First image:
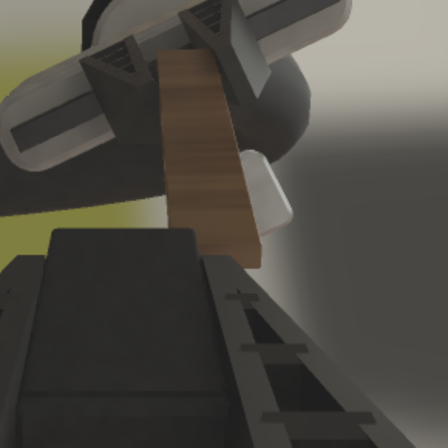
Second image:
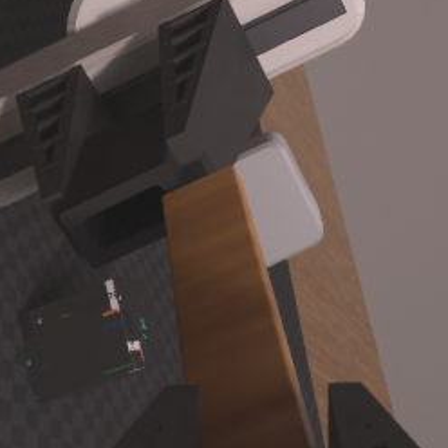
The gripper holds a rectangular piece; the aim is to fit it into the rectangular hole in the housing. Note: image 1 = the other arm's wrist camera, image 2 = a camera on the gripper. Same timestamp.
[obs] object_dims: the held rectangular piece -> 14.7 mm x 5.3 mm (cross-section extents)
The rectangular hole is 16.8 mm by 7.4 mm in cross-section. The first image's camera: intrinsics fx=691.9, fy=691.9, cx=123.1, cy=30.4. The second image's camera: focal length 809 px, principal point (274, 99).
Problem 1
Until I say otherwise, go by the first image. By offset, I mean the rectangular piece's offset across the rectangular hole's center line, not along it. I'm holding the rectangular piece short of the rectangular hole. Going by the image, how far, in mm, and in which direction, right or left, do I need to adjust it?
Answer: 15.0 mm, left

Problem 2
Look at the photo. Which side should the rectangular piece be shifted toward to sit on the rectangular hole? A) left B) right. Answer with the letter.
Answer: A

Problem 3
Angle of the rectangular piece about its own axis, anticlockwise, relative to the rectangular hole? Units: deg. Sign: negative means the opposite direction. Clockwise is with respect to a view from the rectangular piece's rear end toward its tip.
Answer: -2.1

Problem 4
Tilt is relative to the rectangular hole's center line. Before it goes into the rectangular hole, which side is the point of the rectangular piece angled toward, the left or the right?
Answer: It's angled toward the left.

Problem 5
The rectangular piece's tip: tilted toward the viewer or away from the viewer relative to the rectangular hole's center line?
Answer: Away

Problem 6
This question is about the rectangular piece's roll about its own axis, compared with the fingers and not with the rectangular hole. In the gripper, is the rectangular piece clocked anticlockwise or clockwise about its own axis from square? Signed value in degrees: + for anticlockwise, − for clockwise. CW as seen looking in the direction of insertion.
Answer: 21.7
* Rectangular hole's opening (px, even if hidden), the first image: (123, 266)
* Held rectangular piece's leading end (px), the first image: (216, 256)
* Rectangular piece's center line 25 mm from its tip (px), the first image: (202, 167)
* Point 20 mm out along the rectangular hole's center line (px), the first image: (123, 208)
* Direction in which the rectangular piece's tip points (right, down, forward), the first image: [-0.01, 0.40, -0.91]
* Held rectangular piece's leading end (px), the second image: (202, 190)
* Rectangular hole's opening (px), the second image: (129, 217)
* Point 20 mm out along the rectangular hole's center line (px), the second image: (121, 273)
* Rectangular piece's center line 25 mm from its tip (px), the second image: (220, 281)
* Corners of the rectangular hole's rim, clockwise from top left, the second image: (80, 220), (159, 182), (178, 214), (99, 251)
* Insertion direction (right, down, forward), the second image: [-0.10, -0.33, 0.94]
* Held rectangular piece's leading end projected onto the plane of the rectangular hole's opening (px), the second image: (202, 186)
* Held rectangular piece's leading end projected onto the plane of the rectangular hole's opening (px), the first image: (217, 262)

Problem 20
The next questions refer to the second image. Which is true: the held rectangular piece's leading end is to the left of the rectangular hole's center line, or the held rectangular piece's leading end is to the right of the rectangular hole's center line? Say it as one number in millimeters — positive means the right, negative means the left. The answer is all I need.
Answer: 13.3

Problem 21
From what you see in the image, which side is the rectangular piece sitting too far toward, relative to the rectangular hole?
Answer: The right
